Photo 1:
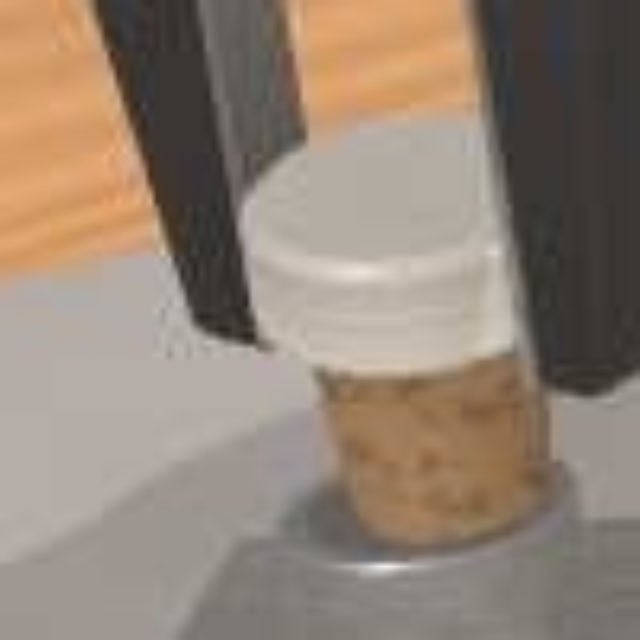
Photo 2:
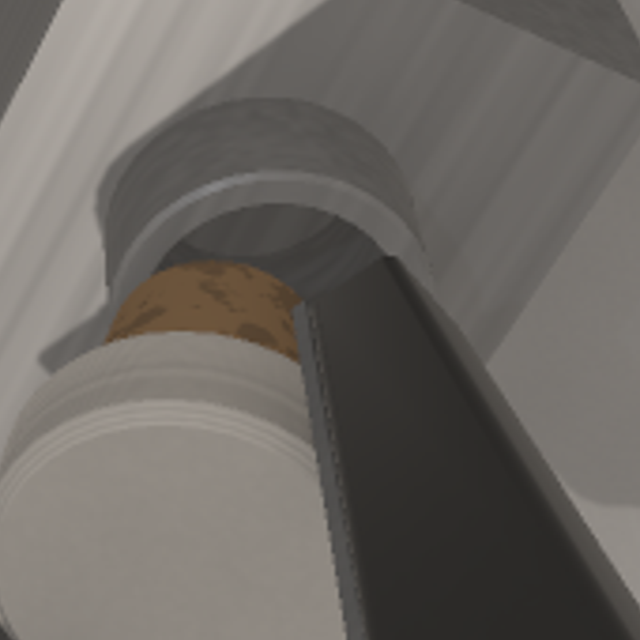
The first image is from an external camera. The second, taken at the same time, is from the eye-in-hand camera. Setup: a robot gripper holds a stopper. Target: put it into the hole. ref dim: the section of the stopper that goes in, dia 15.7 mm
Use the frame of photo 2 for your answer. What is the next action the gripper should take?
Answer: Swing the stopper's rear end 8° right and 2° away from the camera, pivoting on its tip. Move the stopper 4 mm right and 1 mm towards the camera. Then push it straight in.
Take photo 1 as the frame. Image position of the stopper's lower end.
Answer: (452, 486)
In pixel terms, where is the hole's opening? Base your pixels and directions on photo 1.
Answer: (426, 501)
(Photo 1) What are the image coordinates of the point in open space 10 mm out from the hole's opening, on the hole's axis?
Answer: (404, 368)
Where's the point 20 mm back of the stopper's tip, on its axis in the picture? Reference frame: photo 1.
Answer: (411, 234)
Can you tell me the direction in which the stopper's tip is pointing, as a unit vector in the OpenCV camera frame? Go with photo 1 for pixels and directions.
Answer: [0.04, 0.88, 0.47]
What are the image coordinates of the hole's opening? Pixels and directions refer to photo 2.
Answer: (272, 319)
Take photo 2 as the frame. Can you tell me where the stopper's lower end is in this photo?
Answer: (216, 357)
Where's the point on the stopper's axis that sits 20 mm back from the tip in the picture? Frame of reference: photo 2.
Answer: (184, 541)
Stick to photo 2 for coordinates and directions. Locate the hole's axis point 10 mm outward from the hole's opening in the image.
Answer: (285, 406)
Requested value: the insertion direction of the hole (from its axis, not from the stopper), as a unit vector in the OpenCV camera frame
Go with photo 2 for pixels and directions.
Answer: [0.01, -0.52, 0.86]
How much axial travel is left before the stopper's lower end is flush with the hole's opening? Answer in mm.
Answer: 2 mm
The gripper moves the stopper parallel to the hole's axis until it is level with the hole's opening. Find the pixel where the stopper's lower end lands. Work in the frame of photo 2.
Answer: (214, 338)
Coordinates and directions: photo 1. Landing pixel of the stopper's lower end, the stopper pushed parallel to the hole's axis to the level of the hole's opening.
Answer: (456, 515)
